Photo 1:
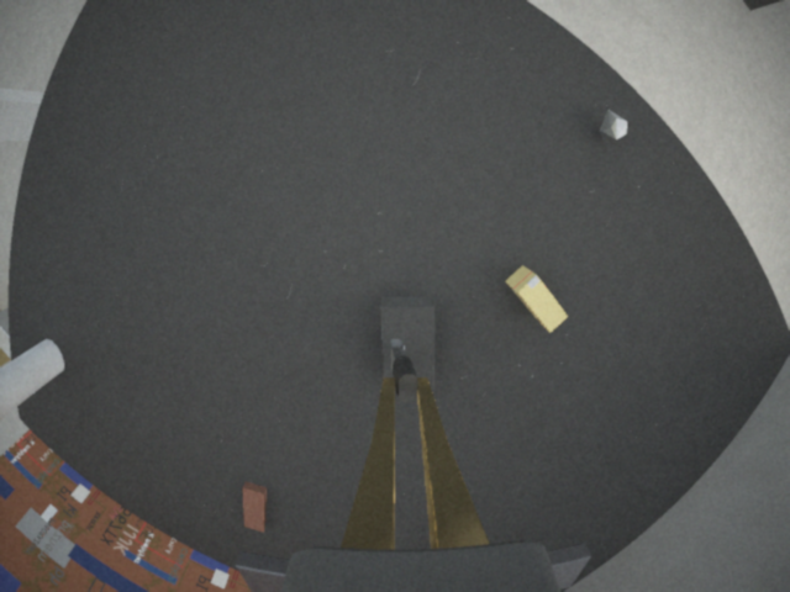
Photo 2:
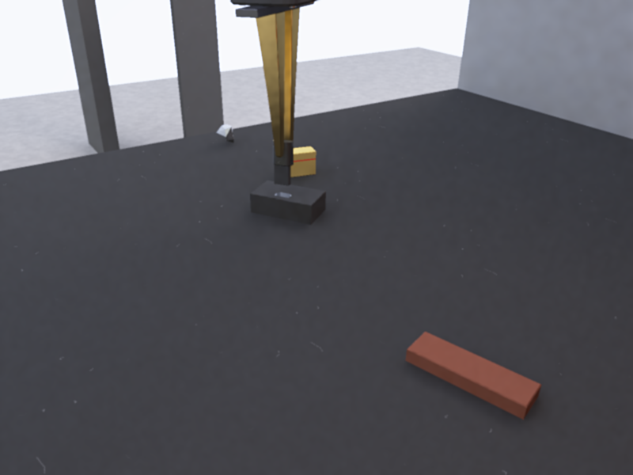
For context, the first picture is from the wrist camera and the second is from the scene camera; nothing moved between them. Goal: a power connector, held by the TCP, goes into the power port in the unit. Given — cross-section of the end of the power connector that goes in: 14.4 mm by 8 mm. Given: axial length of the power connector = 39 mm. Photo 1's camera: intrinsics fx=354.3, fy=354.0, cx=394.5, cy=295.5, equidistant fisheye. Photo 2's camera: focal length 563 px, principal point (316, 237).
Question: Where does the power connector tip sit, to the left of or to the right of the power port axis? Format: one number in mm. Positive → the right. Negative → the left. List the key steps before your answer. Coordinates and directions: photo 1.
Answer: Tip at (397, 357), power port at (397, 349)
Gap along the axis ≈ 11.0 mm
Pushed straight in, it lands at (397, 349)
Its miss has a component of 0.1 px to the right
Scale that way ≈ 1.54 px/mm
Offset = 0.1 / 1.54 = 0.1 mm
=> +0.1

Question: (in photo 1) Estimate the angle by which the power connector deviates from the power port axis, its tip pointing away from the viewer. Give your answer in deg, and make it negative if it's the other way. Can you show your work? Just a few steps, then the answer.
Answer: If it were straight, the power connector would be seen about 28° from end-on
It's seen about 26° from end-on
Its tail end leans 28 - 26 = 2° toward the viewer, so its tip points away from the viewer
=> +2

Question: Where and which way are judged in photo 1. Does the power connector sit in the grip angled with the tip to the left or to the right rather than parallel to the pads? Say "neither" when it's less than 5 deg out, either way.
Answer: left

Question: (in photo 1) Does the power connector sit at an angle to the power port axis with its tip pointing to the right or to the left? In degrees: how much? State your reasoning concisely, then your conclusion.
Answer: Tip at (397, 357)
30 mm back along its center line: (405, 380)
If it were straight, that would be at (398, 383)
The difference has a component of 7.2 px to the right
At about 1.84 px/mm, that's 7.2 / 1.84 = 3.9 mm
Its tail end leans asin(3.9 / 30) = 7° that way, so its tip points to the left
=> 7 deg left
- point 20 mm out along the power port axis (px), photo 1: (397, 364)
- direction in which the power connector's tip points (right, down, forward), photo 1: [-0.13, -0.26, 0.96]
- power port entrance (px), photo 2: (283, 194)
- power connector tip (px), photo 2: (283, 183)
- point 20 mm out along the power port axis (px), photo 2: (283, 174)
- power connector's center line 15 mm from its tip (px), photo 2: (283, 167)
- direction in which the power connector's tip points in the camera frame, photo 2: [-0.02, 0.94, 0.35]
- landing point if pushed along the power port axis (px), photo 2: (283, 194)
